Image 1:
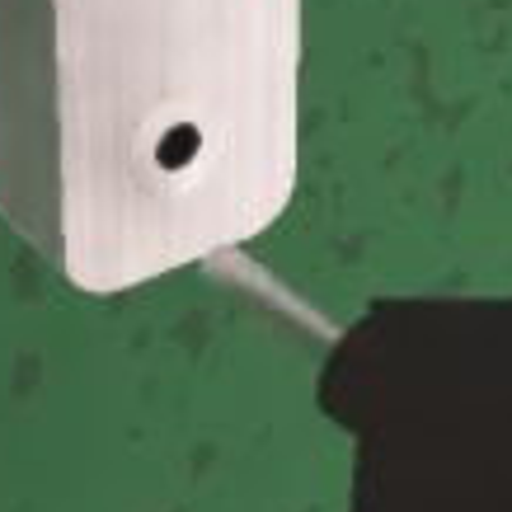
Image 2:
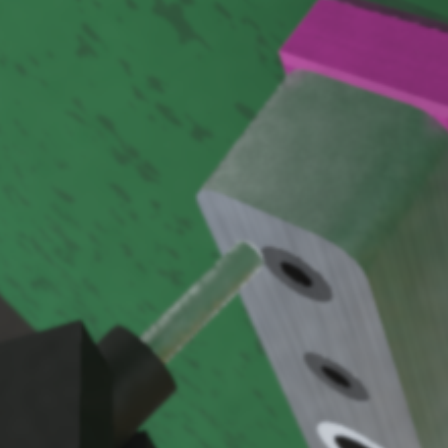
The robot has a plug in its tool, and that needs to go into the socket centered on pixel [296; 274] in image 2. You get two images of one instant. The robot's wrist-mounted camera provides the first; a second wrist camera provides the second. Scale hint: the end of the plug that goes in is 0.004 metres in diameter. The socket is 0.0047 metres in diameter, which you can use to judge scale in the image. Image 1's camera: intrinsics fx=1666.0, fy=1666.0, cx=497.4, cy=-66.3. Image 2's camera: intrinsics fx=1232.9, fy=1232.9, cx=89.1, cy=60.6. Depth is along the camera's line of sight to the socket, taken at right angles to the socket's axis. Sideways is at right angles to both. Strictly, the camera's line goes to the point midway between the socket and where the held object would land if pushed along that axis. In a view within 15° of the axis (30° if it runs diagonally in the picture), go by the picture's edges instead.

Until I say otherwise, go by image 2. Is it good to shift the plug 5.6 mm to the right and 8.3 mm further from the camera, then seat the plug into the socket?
No. Swing the plug's tail end 9° to the right, pivoting on its tip. Then make that move, and guide it straight in.
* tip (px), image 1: (212, 260)
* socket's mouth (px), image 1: (178, 146)
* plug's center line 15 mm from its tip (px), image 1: (332, 345)
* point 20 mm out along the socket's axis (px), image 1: (317, 249)
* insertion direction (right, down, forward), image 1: [-0.68, -0.32, 0.66]
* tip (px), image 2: (253, 250)
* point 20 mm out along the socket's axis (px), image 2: (203, 407)
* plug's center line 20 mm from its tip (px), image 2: (132, 370)
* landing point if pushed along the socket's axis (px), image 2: (272, 225)
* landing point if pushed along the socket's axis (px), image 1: (187, 240)
